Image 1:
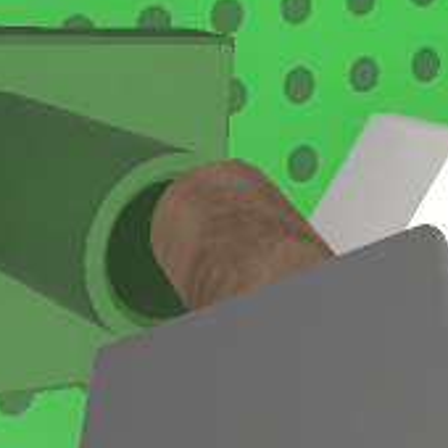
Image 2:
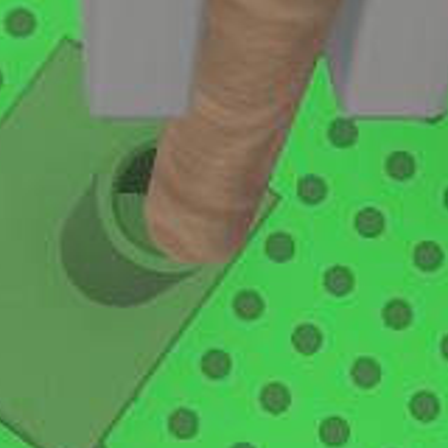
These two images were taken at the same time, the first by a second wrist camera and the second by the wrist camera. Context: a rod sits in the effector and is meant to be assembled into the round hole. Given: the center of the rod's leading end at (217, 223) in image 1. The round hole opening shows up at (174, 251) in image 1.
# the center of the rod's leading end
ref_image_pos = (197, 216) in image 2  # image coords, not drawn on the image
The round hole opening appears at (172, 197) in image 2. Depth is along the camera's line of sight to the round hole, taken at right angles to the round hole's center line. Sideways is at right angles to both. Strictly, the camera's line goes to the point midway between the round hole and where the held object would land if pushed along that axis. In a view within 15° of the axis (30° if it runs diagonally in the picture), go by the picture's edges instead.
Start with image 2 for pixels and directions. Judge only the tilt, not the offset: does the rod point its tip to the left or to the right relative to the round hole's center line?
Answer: right

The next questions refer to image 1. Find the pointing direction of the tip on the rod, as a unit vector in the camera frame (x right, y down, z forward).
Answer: [-0.37, -0.24, 0.90]

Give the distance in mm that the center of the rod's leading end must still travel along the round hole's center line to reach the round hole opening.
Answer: 4.1 mm

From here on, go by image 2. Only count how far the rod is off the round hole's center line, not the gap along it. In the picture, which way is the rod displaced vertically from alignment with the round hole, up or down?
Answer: Down

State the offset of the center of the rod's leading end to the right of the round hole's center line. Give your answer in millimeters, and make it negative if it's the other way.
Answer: +1.6

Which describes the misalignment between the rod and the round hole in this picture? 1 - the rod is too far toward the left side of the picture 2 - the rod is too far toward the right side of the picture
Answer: 2

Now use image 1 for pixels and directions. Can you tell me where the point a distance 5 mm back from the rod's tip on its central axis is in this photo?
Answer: (239, 253)

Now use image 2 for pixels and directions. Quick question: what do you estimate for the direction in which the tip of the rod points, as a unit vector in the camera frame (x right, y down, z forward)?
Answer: [0.00, 0.37, 0.93]

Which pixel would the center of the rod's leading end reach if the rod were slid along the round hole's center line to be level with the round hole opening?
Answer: (189, 223)

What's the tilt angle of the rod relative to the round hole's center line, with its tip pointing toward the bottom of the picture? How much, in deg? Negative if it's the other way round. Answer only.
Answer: +16

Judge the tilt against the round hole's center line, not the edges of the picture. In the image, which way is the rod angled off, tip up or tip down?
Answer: Tip down

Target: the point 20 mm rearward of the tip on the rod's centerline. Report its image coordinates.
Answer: (231, 107)

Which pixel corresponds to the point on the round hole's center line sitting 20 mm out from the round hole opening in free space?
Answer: (216, 154)

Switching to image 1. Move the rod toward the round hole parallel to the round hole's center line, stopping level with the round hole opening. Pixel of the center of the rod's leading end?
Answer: (189, 212)

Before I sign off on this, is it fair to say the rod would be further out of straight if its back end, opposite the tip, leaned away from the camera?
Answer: No

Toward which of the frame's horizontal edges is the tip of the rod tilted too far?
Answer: Toward the top edge

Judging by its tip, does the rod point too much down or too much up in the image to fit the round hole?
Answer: up

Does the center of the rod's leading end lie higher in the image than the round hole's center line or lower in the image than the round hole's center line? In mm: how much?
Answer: 3.0 mm higher
